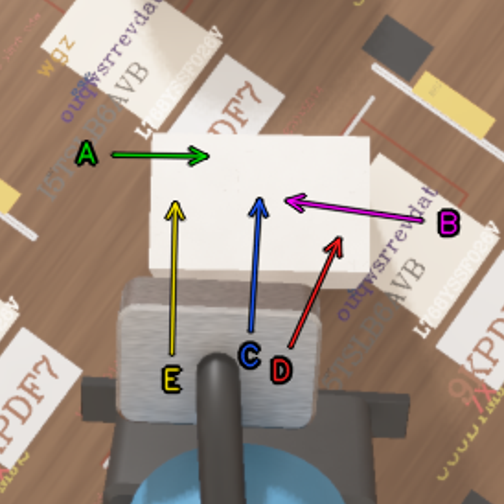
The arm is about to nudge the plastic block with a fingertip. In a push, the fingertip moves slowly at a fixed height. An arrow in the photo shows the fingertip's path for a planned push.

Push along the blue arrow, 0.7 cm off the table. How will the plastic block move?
It slides along with almost no turn.
